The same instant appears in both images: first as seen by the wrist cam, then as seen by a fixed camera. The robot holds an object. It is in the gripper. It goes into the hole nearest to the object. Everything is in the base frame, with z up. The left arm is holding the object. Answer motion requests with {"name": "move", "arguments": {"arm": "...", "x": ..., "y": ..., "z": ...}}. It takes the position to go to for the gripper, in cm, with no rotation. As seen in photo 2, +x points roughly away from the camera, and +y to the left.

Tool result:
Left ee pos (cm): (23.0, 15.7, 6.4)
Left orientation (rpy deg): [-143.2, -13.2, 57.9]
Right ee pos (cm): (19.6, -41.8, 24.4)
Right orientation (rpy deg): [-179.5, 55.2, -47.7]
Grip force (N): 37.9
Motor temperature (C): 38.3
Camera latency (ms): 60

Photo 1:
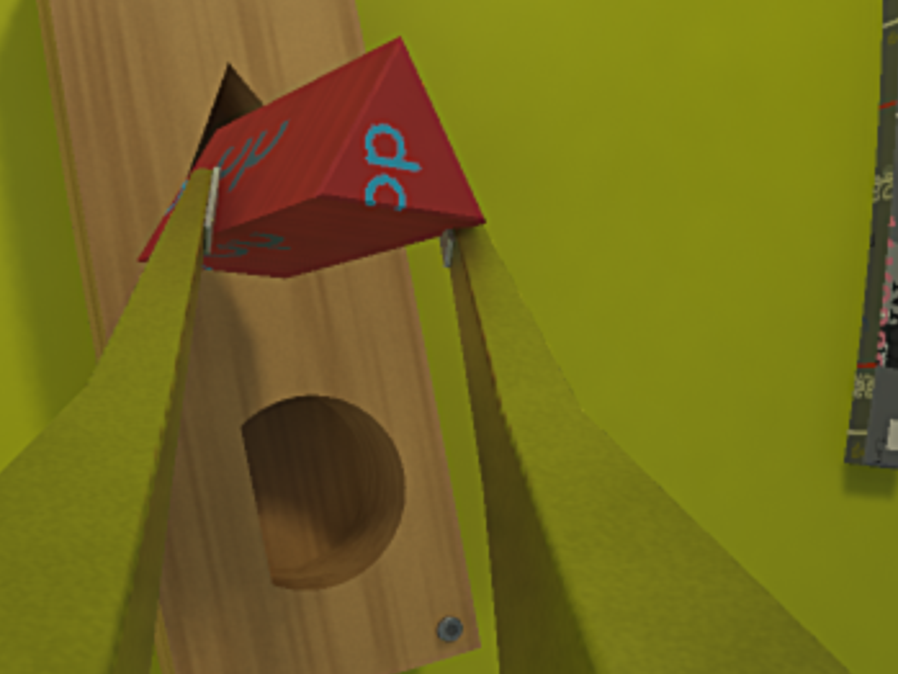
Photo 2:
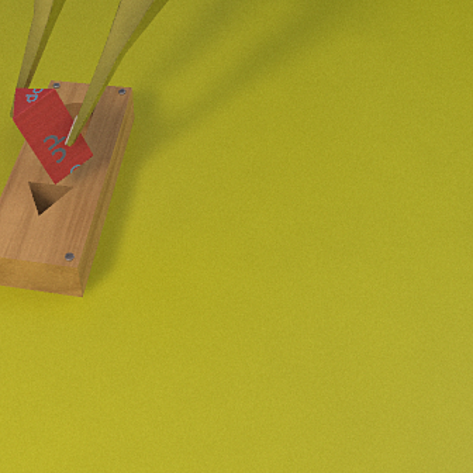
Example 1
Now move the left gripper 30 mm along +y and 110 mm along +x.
{"name": "move", "arguments": {"arm": "left", "x": 34.0, "y": 18.7, "z": 6.4}}

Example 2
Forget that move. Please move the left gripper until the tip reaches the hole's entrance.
{"name": "move", "arguments": {"arm": "left", "x": 22.1, "y": 17.1, "z": 5.1}}

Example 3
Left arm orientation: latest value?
[-143.2, -13.2, 57.9]
